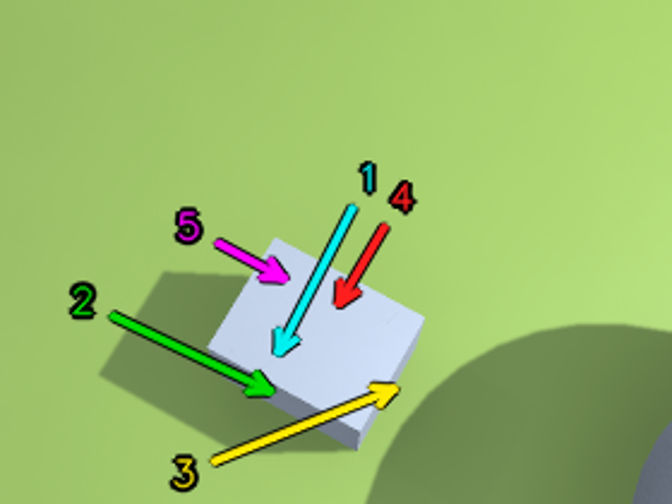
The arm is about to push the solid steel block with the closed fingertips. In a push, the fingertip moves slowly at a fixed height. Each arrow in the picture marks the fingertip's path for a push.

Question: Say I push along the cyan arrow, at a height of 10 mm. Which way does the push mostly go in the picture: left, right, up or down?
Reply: down

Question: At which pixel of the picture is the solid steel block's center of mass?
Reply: (317, 348)

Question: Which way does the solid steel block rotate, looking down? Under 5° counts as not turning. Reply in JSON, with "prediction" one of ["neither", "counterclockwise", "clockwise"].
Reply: {"prediction": "counterclockwise"}
